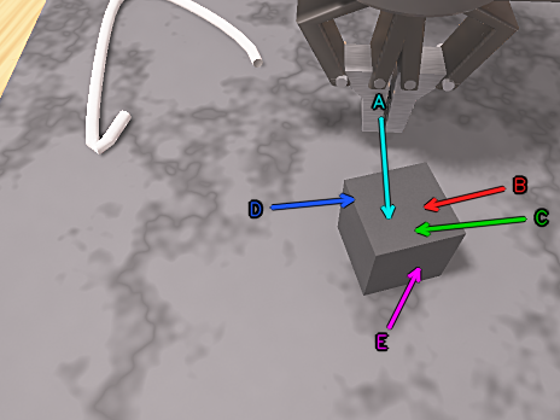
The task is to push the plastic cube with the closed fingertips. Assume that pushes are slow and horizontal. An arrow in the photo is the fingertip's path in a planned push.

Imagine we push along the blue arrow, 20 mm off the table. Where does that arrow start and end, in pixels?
From (272, 207) to (352, 199)

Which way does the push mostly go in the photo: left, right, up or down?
right

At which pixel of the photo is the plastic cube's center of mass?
(394, 229)

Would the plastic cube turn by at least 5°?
Yes
